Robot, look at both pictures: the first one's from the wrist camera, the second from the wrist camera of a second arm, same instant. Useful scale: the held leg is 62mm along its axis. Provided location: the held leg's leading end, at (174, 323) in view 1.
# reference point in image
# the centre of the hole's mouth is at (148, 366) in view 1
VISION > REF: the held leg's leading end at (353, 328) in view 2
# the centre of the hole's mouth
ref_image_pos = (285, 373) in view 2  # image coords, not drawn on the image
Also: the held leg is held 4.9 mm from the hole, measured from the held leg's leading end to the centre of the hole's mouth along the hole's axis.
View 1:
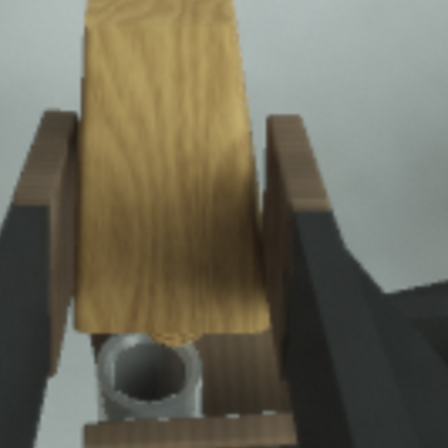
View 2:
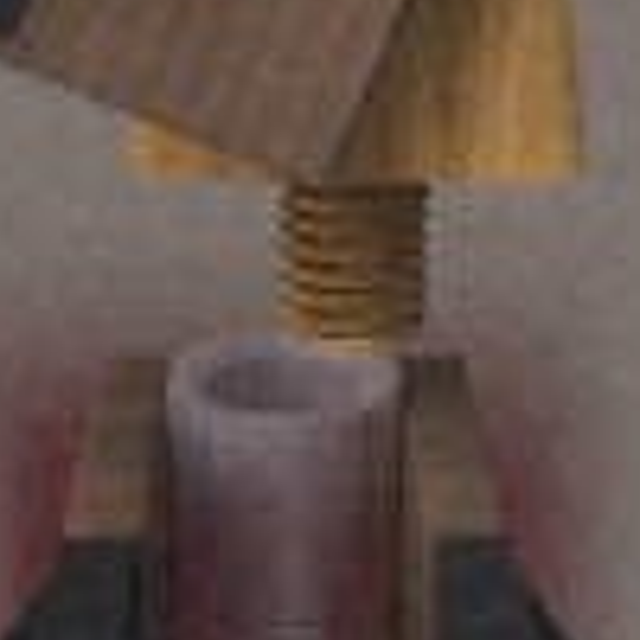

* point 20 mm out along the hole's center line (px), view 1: (148, 277)
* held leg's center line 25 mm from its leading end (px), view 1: (168, 206)
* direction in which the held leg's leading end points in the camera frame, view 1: [0.05, 0.78, 0.62]
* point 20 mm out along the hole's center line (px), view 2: (285, 93)
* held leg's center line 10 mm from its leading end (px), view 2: (354, 183)
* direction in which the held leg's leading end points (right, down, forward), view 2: [-0.01, 0.95, 0.30]
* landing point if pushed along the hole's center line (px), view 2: (352, 396)
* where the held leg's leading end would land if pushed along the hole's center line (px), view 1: (173, 343)
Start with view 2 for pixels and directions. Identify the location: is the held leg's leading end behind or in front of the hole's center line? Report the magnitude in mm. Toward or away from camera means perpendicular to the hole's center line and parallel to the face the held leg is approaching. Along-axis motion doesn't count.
3.8 mm in front
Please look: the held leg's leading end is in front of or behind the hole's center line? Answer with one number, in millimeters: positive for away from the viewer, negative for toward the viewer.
-3.8
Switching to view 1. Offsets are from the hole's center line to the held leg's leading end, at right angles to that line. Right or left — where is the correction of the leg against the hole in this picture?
Left
